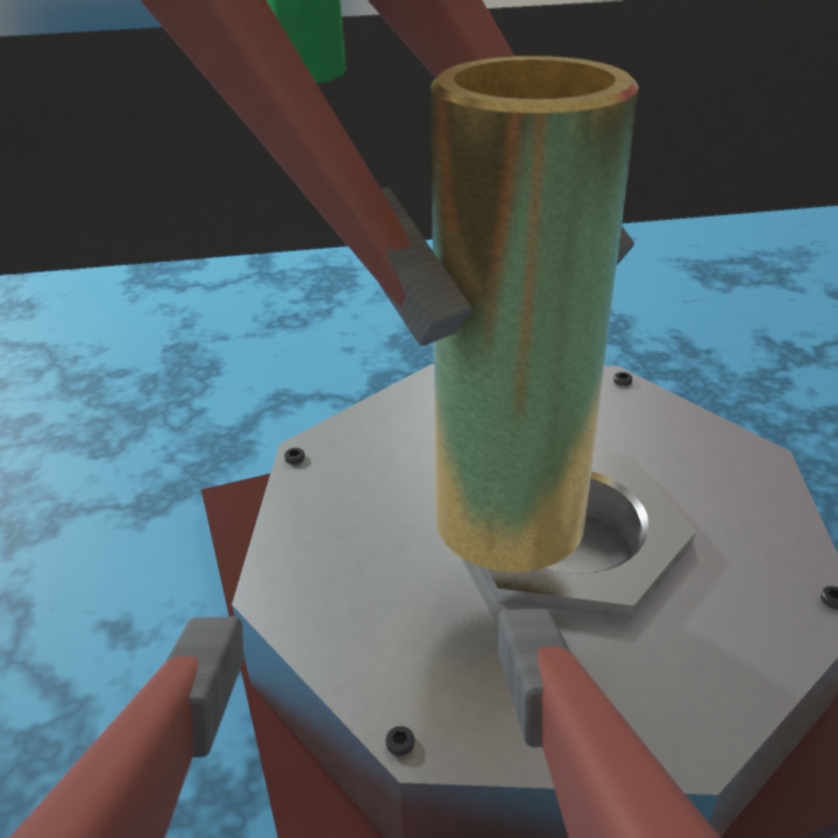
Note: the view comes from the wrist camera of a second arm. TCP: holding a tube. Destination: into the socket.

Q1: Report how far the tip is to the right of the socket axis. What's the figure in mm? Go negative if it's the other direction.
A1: -14.7
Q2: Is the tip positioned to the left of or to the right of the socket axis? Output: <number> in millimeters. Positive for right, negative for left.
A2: -14.7
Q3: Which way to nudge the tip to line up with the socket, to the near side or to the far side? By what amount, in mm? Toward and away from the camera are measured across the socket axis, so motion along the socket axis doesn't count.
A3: far side, 19.4 mm
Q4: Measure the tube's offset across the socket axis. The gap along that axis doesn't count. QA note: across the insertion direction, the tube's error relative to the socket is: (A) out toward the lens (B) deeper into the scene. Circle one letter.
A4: A
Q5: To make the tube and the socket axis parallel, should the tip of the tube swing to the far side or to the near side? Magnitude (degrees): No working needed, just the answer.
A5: far side, 2°
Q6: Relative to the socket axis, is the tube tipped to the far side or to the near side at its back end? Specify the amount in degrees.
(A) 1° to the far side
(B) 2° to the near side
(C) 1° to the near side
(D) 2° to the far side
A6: D
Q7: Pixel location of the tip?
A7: (509, 518)
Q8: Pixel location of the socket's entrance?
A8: (570, 516)
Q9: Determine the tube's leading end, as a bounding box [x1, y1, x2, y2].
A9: [435, 472, 584, 571]
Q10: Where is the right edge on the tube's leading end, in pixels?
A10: (584, 526)
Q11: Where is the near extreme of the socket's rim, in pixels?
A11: (568, 568)
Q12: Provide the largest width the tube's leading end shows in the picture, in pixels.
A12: 148 px
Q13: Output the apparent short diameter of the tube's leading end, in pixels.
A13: 98 px
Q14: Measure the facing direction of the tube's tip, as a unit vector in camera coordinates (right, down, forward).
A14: [0.02, 0.82, 0.57]
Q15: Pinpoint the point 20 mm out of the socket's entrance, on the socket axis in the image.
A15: (577, 457)
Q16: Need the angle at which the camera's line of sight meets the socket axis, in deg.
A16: 47°
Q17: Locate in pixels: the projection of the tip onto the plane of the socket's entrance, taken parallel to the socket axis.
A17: (507, 565)
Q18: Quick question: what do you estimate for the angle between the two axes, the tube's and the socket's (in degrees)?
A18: 2°
